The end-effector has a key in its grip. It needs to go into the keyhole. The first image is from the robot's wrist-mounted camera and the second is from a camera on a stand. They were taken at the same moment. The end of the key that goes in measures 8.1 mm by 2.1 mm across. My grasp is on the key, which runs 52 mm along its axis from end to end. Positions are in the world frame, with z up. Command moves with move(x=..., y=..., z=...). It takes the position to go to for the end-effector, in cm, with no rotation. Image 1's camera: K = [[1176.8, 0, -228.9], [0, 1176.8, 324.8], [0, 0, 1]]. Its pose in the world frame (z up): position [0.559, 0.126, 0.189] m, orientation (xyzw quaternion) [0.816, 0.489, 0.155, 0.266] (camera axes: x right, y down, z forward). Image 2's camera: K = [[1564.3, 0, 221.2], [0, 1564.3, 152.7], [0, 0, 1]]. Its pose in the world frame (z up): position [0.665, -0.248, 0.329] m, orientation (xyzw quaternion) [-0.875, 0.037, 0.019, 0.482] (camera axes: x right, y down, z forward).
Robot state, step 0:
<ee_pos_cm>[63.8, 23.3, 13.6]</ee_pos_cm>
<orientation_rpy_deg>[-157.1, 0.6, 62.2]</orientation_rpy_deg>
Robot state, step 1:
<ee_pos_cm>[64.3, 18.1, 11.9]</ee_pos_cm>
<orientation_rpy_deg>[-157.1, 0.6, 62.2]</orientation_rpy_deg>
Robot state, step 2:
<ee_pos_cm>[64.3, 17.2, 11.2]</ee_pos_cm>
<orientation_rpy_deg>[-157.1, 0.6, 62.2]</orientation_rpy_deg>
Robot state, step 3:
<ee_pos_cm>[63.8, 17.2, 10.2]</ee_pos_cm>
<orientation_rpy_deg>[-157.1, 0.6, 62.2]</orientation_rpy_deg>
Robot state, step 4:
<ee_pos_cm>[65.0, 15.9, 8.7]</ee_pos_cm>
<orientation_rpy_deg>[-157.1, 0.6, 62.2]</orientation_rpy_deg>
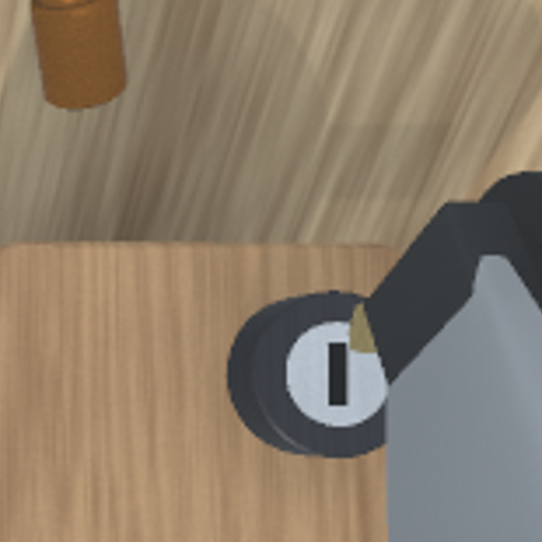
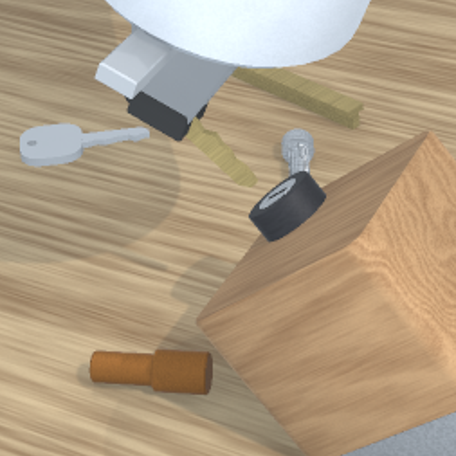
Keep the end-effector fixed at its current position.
move(x=65.0, y=15.9, z=8.7)
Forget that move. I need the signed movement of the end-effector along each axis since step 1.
[0.7, -2.2, -3.2]
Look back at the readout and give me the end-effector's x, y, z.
[65.0, 15.9, 8.7]
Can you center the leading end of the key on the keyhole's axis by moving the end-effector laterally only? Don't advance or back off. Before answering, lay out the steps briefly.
Now at [65.0, 15.9, 8.7]
Move by [0.3, -0.1, 0.3]
x: 65.0 + 0.3 = 65.3
y: 15.9 - 0.1 = 15.8
z: 8.7 + 0.3 = 9.0
Answer: move(x=65.3, y=15.8, z=9.0)
